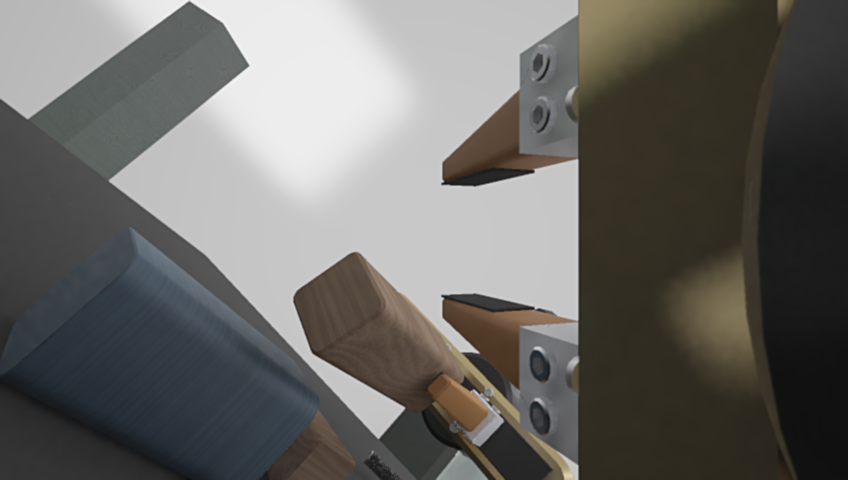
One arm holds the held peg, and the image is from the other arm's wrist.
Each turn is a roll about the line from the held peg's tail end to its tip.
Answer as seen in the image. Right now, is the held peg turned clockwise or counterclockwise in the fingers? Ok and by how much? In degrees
12° clockwise
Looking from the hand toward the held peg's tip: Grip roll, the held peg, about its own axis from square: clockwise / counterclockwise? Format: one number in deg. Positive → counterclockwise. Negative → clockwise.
12
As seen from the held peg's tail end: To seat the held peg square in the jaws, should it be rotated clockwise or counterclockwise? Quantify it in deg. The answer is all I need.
12° clockwise
